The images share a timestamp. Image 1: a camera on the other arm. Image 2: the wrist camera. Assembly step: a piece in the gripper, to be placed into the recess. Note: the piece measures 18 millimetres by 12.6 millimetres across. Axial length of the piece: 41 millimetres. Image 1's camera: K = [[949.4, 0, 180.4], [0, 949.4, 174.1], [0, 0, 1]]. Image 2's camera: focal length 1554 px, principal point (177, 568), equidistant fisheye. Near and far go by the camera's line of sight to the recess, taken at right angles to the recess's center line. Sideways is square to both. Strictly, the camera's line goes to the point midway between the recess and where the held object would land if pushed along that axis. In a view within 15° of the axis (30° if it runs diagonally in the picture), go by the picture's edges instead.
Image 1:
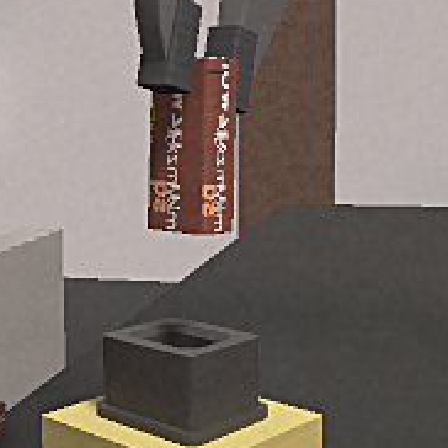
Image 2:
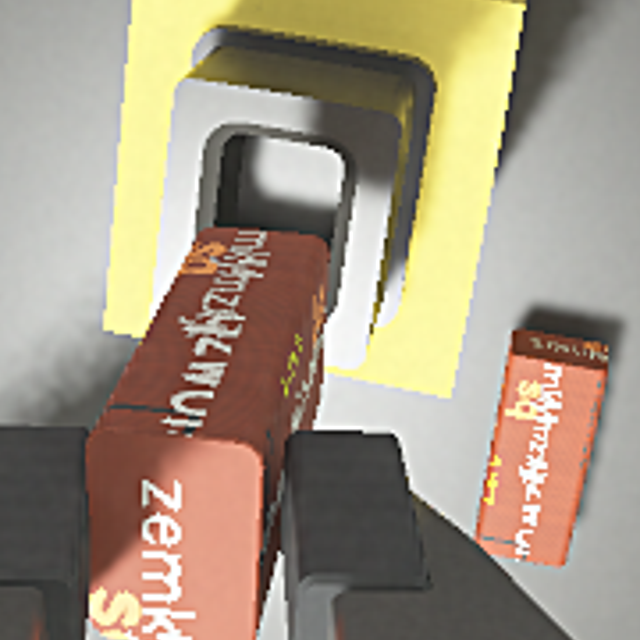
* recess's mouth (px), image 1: (180, 335)
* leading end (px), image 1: (190, 230)
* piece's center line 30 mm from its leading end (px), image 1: (193, 104)
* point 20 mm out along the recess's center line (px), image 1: (179, 252)
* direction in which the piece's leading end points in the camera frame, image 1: [-0.03, 1.00, 0.07]
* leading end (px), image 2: (259, 319)
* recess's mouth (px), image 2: (271, 226)
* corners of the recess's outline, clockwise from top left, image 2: (220, 134), (344, 155), (320, 316), (202, 293)
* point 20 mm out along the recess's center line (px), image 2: (233, 291)
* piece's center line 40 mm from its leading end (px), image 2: (175, 539)
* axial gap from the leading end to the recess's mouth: 25 mm
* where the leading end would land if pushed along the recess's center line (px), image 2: (303, 233)
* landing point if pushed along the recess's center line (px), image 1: (191, 332)
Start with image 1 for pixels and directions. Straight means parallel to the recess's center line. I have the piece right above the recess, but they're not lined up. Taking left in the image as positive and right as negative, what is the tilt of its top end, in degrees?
-2.2°
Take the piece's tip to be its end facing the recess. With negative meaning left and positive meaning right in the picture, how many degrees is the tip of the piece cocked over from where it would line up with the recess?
-2.2°
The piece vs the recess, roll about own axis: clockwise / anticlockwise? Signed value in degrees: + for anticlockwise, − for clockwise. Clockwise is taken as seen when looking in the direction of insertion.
+4.9
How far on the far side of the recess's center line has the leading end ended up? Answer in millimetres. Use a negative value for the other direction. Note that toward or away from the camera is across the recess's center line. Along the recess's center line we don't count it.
+2
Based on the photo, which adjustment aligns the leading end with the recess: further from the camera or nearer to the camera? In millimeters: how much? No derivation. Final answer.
nearer, 2 mm
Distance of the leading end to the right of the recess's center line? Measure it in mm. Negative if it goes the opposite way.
+3
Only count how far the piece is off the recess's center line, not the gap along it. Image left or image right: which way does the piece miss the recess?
Image right
